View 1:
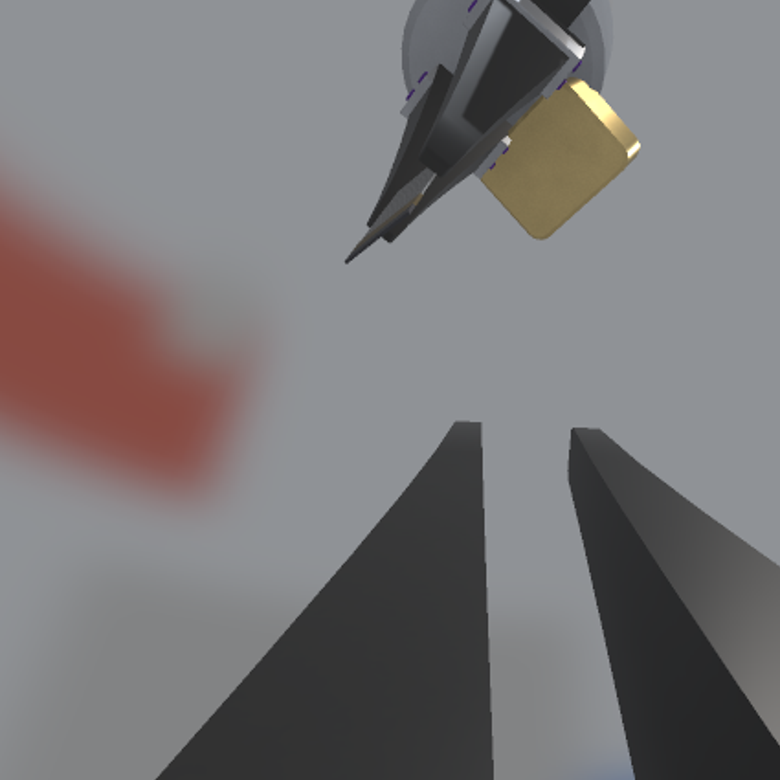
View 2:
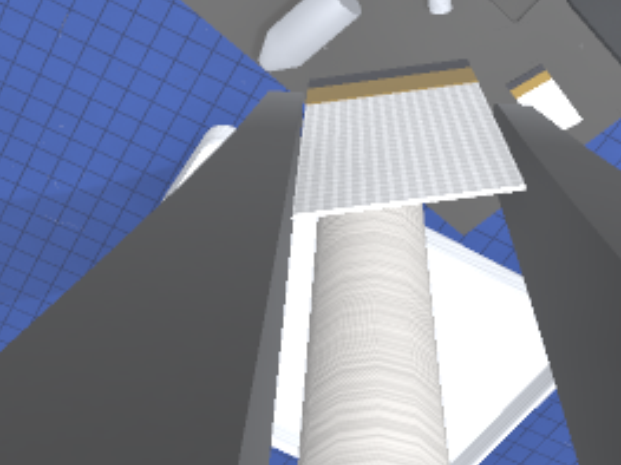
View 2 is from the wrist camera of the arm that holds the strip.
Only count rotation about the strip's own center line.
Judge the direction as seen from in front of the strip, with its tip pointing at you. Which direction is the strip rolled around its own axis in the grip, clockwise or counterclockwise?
clockwise
